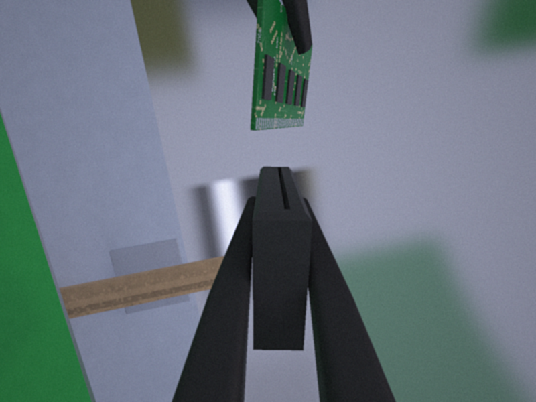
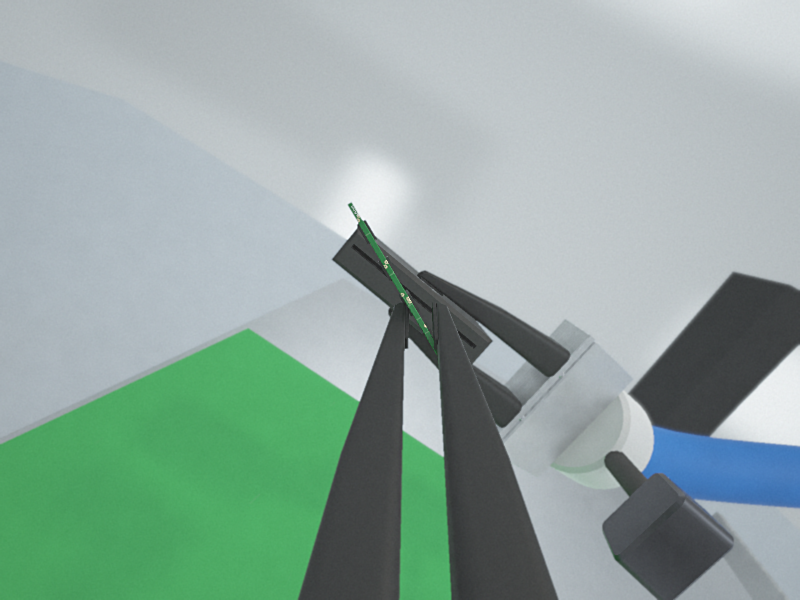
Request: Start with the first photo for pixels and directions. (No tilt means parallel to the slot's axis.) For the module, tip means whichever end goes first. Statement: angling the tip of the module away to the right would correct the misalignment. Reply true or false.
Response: true
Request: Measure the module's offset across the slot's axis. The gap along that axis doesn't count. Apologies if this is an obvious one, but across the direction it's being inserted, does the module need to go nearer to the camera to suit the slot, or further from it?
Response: nearer
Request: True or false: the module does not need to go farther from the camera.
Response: True
